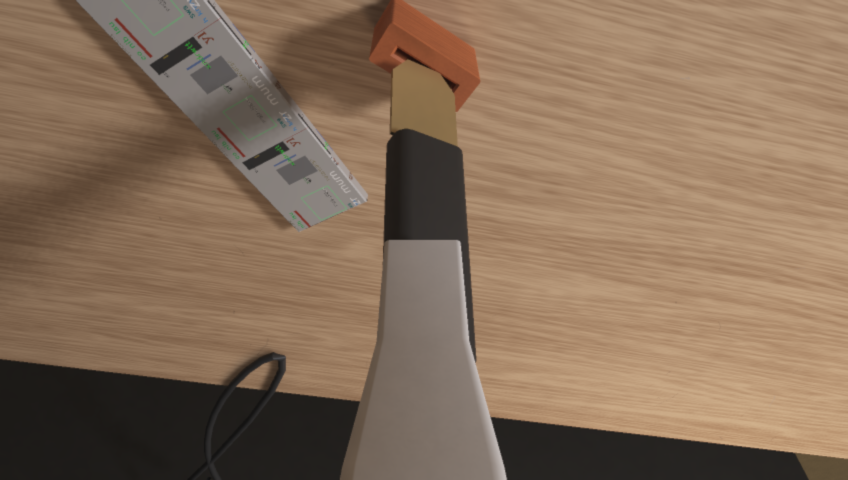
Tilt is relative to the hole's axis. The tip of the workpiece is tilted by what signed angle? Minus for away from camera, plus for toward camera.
+15.3°

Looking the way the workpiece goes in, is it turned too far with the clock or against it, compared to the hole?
Against it

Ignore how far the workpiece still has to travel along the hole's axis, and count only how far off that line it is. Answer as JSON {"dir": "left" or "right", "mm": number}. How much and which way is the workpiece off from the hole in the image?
{"dir": "left", "mm": 0.8}

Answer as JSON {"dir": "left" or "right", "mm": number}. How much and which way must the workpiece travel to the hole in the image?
{"dir": "right", "mm": 0.8}

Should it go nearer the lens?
No

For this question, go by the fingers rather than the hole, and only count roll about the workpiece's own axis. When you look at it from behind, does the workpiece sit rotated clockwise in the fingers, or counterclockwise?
clockwise
